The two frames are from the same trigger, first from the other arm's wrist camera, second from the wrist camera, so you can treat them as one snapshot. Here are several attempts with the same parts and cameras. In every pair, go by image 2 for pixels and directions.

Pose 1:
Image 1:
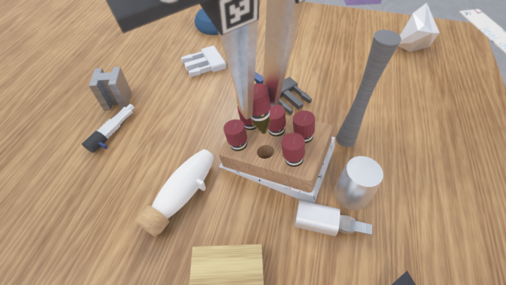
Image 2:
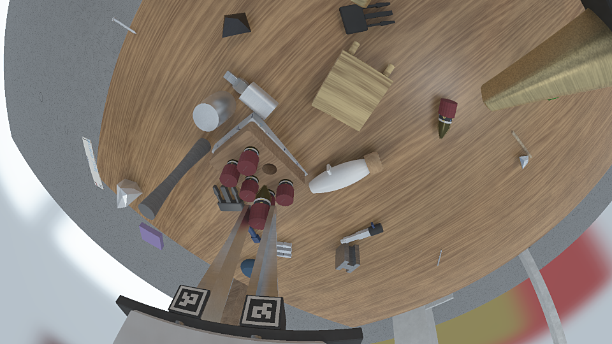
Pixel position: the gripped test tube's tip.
x=265, y=185
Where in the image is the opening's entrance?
x=269, y=169
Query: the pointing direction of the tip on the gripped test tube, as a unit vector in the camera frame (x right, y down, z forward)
[-0.01, -0.70, 0.72]

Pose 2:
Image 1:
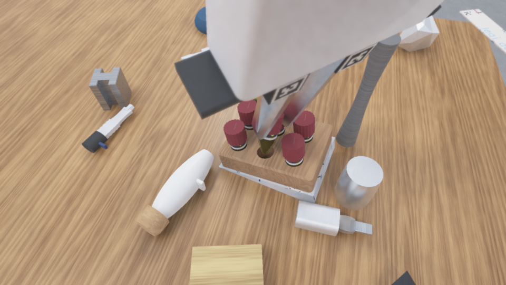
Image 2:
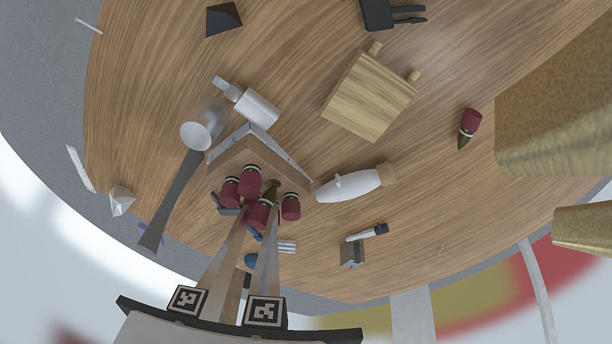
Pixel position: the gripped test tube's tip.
x=275, y=184
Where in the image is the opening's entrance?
x=272, y=183
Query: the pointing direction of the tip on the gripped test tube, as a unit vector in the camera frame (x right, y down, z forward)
[0.30, -0.75, 0.59]

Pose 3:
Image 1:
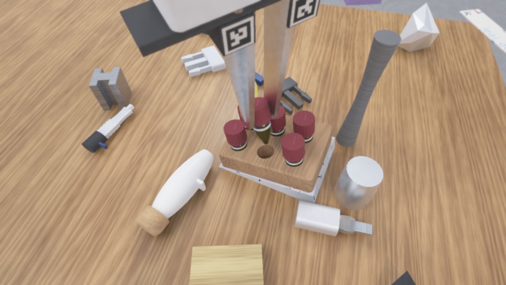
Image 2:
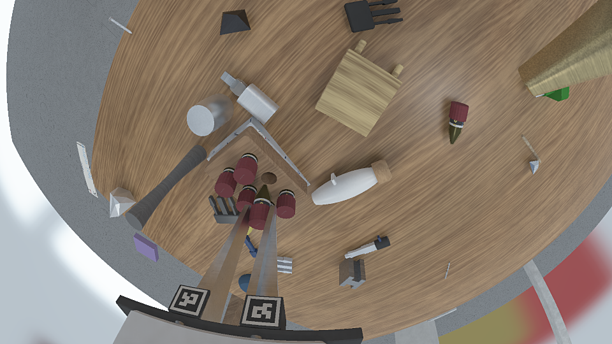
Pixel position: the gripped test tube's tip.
x=265, y=185
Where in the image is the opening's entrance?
x=269, y=178
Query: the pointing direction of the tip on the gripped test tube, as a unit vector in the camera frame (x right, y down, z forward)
[0.00, -0.73, 0.68]

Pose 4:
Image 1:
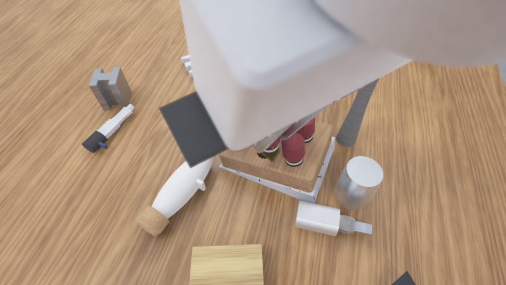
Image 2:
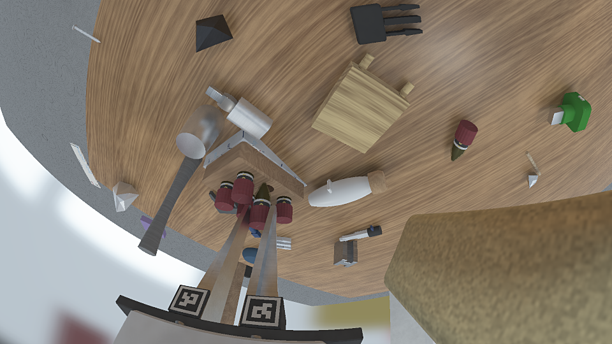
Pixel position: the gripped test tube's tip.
x=264, y=183
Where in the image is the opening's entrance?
x=266, y=188
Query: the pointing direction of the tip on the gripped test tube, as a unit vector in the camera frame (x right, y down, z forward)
[0.00, -0.81, 0.59]

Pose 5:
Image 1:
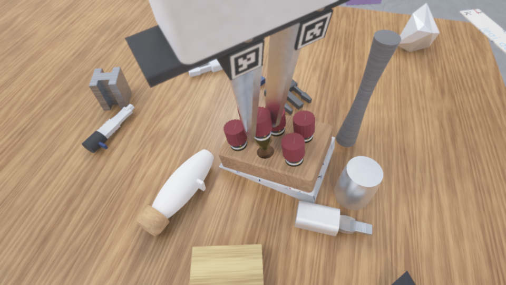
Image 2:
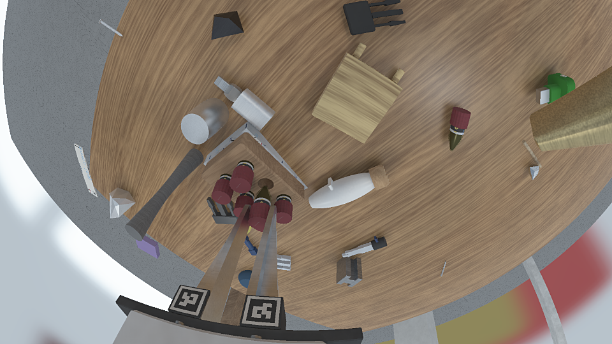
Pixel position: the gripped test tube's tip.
x=265, y=186
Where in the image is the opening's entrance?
x=265, y=184
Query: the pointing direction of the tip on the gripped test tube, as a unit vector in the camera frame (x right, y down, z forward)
[0.00, -0.66, 0.75]
